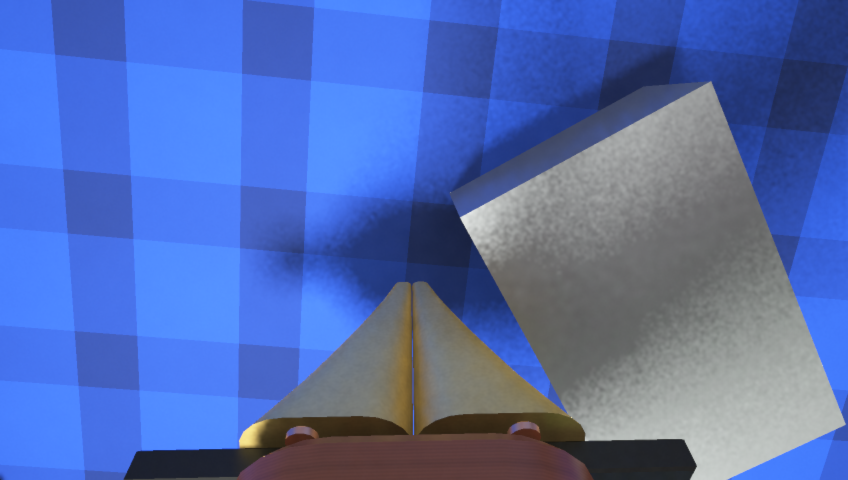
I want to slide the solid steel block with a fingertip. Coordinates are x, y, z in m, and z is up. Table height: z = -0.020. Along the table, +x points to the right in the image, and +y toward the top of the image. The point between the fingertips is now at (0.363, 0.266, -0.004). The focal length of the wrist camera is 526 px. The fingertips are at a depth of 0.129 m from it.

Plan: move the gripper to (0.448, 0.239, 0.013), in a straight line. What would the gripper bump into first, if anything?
The solid steel block

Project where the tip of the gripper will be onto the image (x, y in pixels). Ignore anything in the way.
(782, 430)

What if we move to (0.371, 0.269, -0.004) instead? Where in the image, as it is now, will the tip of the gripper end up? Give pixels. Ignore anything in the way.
(441, 286)

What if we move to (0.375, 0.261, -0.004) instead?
(459, 317)
